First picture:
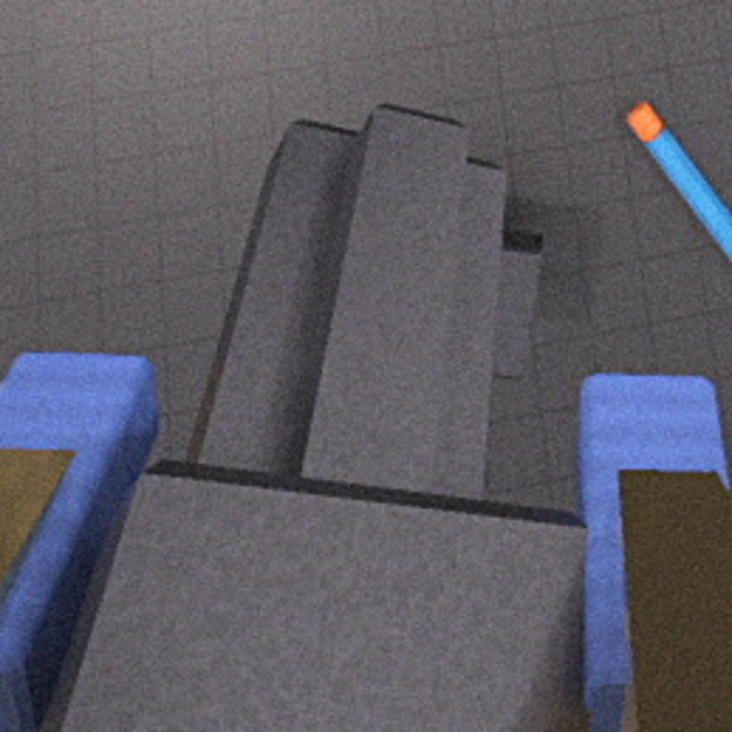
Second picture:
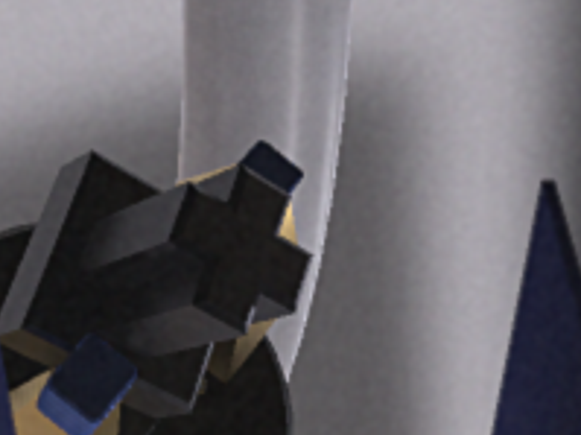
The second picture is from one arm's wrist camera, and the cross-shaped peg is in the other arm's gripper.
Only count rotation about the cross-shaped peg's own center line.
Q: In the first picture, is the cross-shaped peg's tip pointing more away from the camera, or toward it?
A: Away
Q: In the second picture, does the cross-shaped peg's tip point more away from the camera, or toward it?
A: Toward
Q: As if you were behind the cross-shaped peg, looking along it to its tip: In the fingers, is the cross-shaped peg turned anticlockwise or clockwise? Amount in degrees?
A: 20 deg clockwise
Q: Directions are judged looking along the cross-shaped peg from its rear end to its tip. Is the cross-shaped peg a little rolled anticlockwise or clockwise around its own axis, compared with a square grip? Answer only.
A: Clockwise
